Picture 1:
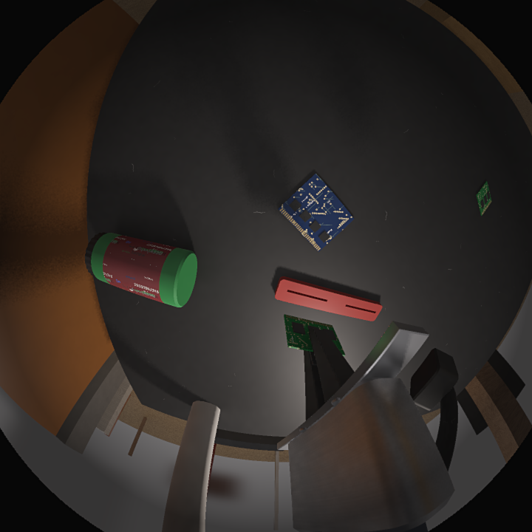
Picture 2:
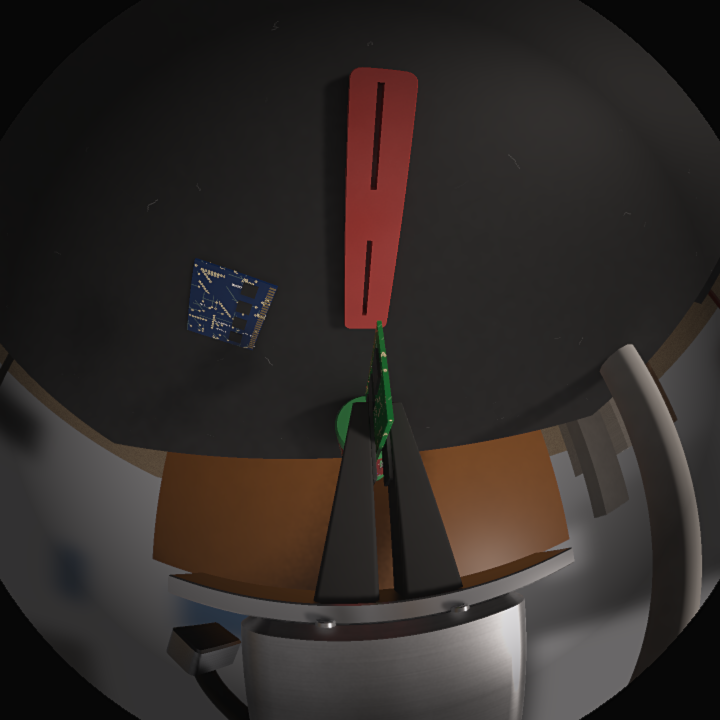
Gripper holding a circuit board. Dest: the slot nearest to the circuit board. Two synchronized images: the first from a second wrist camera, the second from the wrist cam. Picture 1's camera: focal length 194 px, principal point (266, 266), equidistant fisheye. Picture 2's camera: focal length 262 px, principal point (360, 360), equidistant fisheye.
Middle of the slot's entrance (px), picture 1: (307, 296)
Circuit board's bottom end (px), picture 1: (309, 320)
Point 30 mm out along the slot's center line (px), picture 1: (312, 312)
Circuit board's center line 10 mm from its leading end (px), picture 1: (311, 327)
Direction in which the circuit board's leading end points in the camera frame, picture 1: [0.00, -0.35, 0.94]
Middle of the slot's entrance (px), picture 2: (366, 281)
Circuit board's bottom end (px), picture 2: (372, 362)
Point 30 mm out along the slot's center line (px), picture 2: (372, 321)
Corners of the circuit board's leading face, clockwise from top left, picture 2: (376, 320), (381, 321), (368, 392), (365, 392)
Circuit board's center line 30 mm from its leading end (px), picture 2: (377, 430)
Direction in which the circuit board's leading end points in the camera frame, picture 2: [-0.03, -0.77, 0.64]
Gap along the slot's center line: 46.7 mm
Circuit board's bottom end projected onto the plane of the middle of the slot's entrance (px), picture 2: (364, 293)
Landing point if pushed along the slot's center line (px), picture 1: (301, 293)

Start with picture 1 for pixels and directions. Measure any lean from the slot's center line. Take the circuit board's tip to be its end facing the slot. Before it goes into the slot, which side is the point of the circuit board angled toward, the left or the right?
It's angled toward the left.

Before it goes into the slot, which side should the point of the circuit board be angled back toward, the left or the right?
It should be angled back toward the right.

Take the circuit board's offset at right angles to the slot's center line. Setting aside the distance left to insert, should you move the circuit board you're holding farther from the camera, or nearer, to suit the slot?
Farther

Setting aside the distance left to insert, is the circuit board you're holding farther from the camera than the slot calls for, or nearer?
Nearer

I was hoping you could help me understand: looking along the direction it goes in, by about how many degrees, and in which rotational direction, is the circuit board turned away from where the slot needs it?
1.6° clockwise
